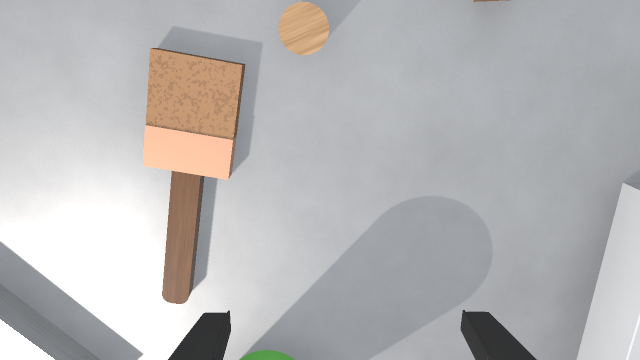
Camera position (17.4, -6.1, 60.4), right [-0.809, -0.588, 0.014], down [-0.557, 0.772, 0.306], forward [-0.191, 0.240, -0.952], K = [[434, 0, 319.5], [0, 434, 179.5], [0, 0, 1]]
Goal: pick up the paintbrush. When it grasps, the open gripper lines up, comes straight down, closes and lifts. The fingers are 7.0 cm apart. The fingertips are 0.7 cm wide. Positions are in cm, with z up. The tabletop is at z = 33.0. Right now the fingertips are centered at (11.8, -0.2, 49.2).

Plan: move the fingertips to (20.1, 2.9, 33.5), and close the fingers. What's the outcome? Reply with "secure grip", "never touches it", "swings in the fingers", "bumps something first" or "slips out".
secure grip
